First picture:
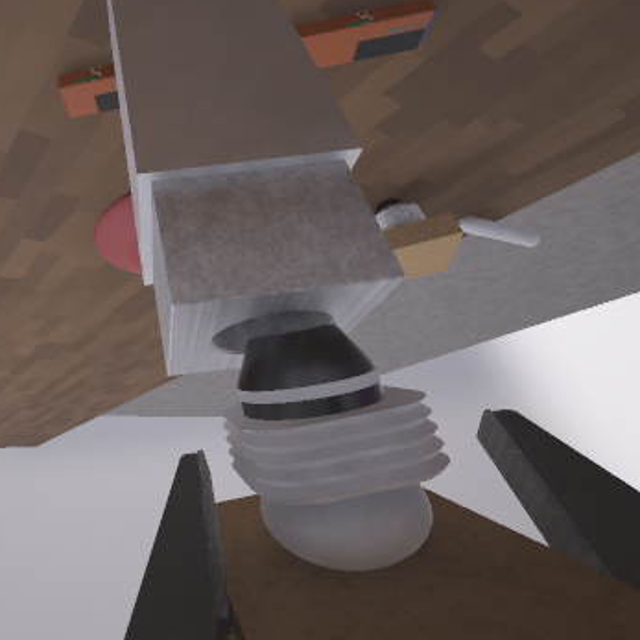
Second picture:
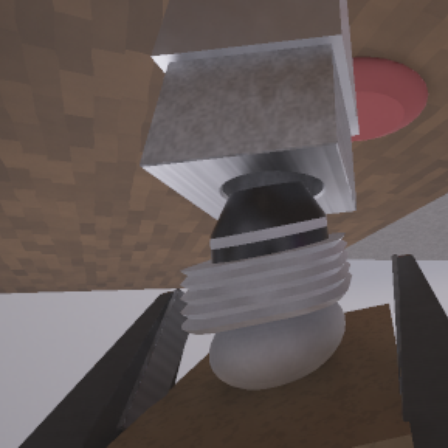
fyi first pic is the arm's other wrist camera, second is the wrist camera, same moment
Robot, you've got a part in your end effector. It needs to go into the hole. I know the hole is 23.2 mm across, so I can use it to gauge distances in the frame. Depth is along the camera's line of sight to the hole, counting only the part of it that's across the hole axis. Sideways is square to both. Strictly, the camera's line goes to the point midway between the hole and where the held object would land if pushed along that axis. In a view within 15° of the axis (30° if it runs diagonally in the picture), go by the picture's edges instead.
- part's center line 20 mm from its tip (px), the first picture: (326, 456)
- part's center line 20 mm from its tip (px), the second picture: (276, 293)
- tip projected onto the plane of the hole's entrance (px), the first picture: (285, 318)
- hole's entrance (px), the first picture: (270, 334)
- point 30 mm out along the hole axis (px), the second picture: (265, 348)
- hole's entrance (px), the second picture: (274, 191)
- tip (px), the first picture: (290, 331)
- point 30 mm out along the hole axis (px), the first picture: (326, 521)
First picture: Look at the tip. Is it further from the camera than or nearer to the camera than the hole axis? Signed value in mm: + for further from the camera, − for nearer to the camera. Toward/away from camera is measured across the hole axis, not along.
-8.0
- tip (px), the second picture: (267, 188)
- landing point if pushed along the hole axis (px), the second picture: (267, 177)
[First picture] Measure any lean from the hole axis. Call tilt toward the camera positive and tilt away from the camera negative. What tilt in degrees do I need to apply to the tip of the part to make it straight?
-18°
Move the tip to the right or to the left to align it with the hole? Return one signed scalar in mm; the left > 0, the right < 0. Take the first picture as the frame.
3.6
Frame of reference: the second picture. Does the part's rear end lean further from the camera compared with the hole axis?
yes
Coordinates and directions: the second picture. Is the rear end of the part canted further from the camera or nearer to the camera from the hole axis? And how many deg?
16° further
